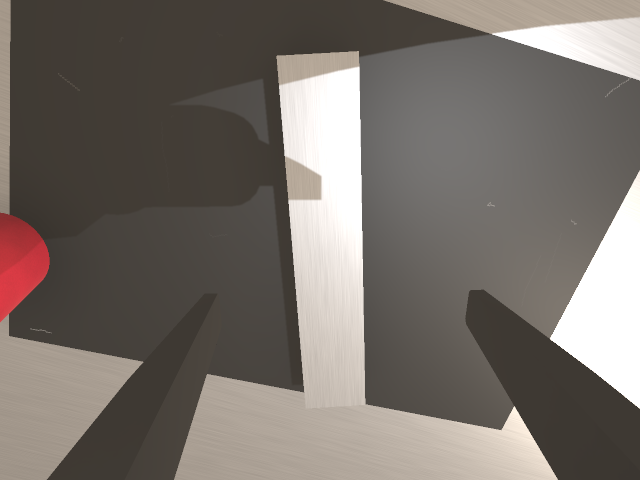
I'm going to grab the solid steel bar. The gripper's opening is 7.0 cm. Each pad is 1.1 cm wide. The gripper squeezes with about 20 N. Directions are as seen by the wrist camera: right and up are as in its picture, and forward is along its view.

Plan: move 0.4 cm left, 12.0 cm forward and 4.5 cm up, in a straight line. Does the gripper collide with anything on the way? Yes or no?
No
